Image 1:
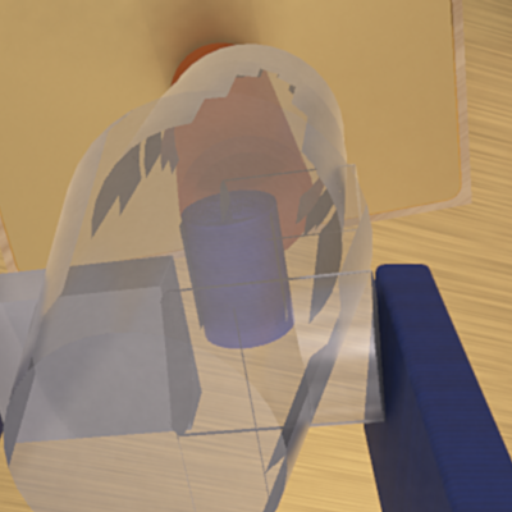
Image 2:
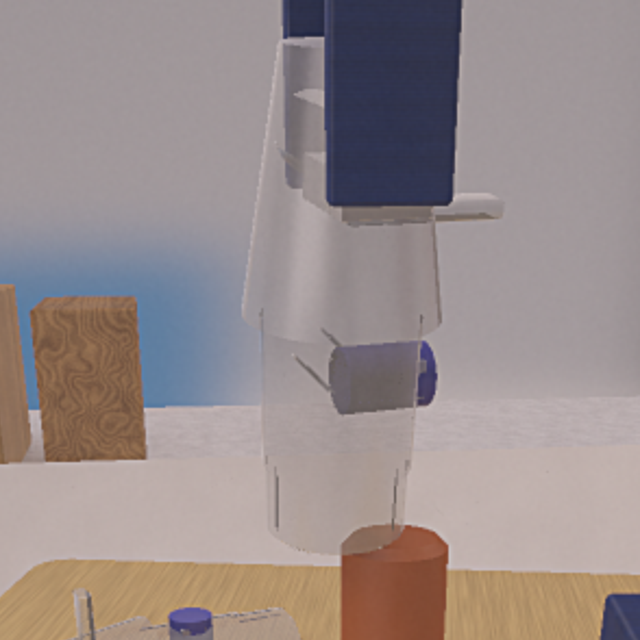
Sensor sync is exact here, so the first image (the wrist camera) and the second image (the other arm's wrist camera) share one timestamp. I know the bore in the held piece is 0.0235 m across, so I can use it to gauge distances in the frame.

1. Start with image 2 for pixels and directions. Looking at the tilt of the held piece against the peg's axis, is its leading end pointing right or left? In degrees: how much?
2 degrees left
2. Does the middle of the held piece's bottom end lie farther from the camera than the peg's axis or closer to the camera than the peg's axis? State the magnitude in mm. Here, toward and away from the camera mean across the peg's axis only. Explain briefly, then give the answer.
Image 2: leading end at [334, 523], peg at [394, 536]
Image 1: leading end at [251, 137], peg at [247, 206]
Let g be the gap along the axis, d the offset away from image 2's camera, and s the offset to the right in image 2
s ≈ -12.0 mm
In image 2 it looks 2.3 mm out along the axis: 0.96 g + 0.28 d + 0.01 s = 2.3
In image 1 it looks 3.0 mm across the axis (right is positive): 0.9 d - 0.43 s = 3.0
Solving: g = 3.2 mm, d = -2.4 mm
Final answer: 2.4 mm closer
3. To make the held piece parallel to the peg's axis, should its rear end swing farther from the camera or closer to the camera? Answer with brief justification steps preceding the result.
If it were straight, the held piece would be seen about 75° from end-on
It's seen about 64° from end-on
Its rear end leans 75 - 64 = 11° closer to the camera, so its leading end points farther from the camera
Final answer: farther
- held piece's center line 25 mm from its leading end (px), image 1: [231, 196]
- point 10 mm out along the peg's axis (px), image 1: [253, 231]
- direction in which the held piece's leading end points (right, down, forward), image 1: [0.12, -0.48, 0.87]
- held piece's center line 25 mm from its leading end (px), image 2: [338, 401]
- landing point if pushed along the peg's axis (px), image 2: [334, 538]
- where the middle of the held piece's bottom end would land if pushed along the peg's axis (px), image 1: [249, 130]
